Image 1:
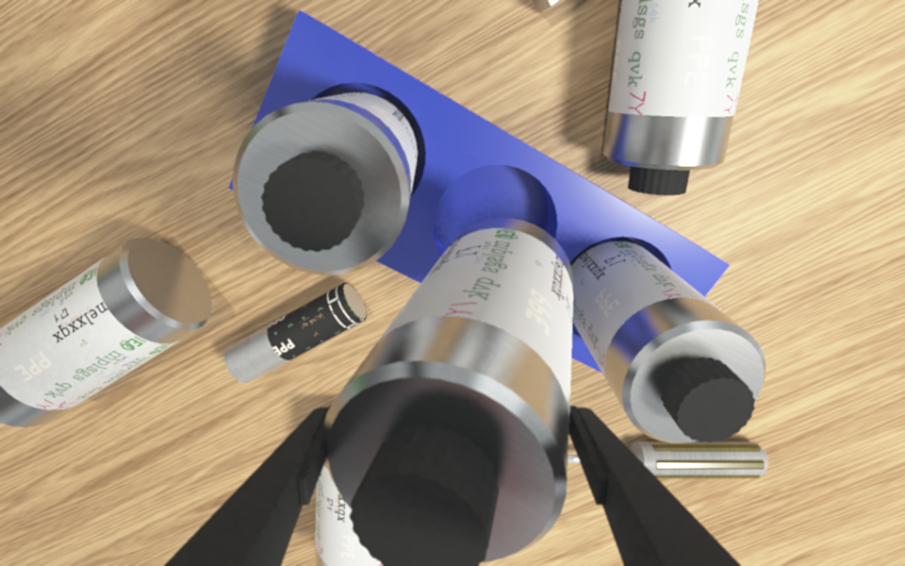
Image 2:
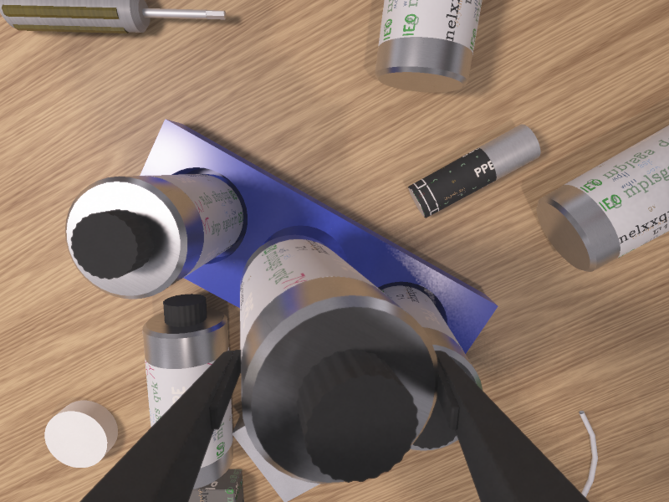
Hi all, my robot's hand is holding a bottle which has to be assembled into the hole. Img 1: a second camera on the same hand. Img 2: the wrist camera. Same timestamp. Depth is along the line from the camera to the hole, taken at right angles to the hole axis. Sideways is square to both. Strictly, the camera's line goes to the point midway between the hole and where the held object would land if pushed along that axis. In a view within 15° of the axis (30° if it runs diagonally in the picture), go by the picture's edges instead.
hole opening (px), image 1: (495, 228)
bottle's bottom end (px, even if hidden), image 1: (505, 280)
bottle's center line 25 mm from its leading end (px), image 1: (495, 310)
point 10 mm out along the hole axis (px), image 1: (498, 234)
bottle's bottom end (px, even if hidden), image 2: (292, 285)
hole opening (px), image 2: (301, 273)
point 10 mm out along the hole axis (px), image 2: (299, 277)
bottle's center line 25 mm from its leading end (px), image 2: (300, 301)
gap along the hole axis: 47 mm
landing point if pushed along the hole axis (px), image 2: (304, 262)
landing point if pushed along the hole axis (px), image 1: (491, 241)
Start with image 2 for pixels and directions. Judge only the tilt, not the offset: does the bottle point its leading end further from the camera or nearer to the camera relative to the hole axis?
further
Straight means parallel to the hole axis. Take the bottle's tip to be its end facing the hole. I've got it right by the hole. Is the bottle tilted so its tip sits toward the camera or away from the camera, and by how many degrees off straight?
Tip away from the camera, 7°
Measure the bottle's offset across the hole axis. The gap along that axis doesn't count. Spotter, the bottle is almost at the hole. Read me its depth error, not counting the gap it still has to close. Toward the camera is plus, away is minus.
+6 mm
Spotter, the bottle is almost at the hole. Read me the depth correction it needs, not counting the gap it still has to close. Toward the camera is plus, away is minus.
-6 mm
